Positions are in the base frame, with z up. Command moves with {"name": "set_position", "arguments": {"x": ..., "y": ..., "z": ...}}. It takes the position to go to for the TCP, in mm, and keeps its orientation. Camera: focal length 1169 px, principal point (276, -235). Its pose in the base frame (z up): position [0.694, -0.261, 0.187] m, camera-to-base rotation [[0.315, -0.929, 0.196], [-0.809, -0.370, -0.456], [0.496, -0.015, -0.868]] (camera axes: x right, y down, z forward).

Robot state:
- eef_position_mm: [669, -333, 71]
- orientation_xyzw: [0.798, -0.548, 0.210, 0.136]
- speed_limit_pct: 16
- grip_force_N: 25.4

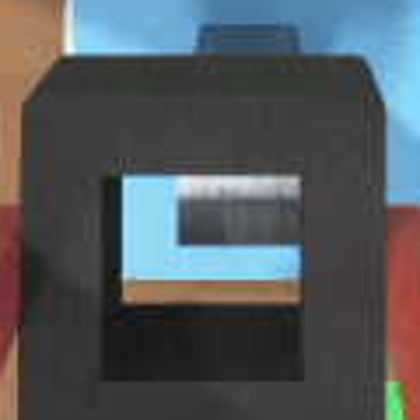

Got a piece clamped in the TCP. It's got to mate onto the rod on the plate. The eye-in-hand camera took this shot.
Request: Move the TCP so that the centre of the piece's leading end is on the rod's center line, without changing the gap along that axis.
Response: {"name": "set_position", "arguments": {"x": 673, "y": -335, "z": 73}}
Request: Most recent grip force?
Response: 25.4 N
